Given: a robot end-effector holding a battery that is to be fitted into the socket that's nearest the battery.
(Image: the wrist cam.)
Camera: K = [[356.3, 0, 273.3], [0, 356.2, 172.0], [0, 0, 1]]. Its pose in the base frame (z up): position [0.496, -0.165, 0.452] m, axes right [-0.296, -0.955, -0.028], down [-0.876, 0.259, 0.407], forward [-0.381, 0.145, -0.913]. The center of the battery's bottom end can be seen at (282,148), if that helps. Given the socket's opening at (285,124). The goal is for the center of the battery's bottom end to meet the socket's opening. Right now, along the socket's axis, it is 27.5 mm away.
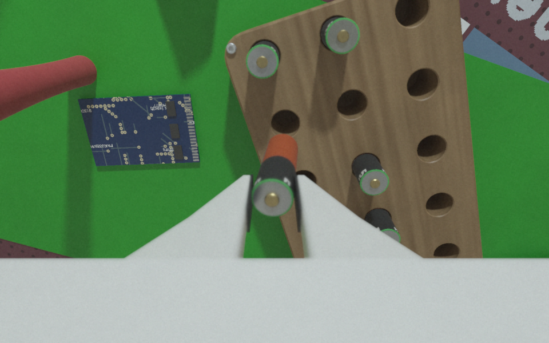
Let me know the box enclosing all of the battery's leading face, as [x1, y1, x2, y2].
[267, 133, 297, 162]
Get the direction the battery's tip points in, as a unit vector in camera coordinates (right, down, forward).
[0.09, -0.40, 0.91]
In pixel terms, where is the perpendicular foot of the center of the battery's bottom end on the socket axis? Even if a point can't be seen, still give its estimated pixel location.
(285,141)
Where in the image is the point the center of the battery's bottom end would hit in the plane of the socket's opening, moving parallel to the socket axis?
(282,130)
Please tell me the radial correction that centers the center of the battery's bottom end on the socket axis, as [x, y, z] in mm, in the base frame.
[2.9, -2.2, 0.0]
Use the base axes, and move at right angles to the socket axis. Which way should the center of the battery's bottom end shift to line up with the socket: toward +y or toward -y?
-y
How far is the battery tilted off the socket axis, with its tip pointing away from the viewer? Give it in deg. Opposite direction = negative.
0
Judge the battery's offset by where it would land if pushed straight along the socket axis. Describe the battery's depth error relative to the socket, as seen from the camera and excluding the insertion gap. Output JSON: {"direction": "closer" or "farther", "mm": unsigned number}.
{"direction": "farther", "mm": 3.4}
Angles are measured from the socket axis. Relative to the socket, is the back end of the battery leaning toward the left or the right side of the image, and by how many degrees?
Toward the left side, 4 degrees
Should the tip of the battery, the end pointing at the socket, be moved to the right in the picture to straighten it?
No
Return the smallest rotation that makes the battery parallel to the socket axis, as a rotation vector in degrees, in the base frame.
[3, -1, 0]
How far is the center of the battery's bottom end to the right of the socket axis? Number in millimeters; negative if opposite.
-1.3
